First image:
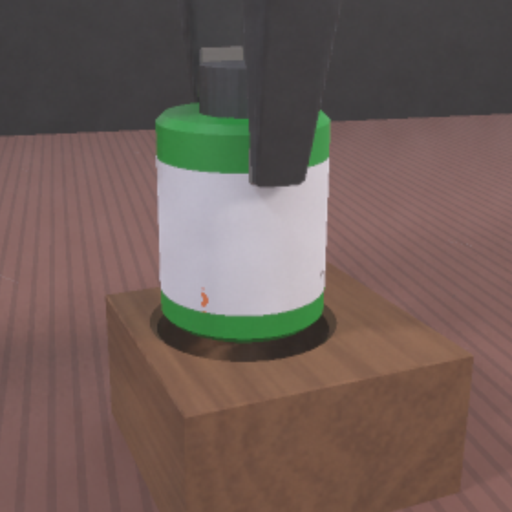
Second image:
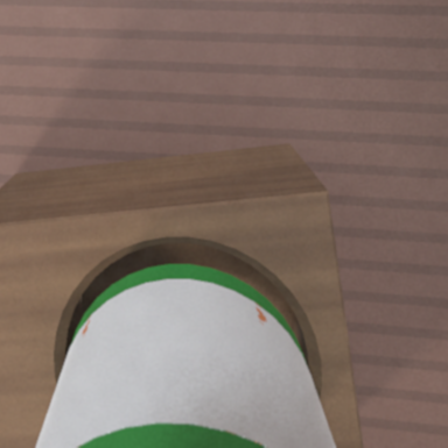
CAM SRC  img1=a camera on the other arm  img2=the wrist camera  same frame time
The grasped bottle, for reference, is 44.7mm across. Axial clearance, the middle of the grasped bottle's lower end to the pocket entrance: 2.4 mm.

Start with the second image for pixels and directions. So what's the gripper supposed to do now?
It's lined up and straight, so guide it straight in.
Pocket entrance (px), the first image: (242, 318)
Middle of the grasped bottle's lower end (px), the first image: (242, 309)
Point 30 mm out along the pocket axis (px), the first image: (243, 214)
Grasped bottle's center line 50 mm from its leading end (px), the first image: (242, 131)
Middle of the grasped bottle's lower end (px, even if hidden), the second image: (185, 375)
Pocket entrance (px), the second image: (184, 368)
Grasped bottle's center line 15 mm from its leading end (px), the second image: (185, 431)
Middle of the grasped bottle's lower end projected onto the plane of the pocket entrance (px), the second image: (185, 367)
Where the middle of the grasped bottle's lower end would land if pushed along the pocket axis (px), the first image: (242, 317)
